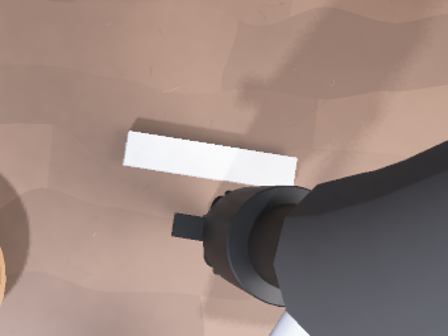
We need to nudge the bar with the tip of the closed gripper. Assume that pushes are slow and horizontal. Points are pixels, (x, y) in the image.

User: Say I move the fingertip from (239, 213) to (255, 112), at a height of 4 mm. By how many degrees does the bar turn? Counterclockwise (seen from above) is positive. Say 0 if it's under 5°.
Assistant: 48
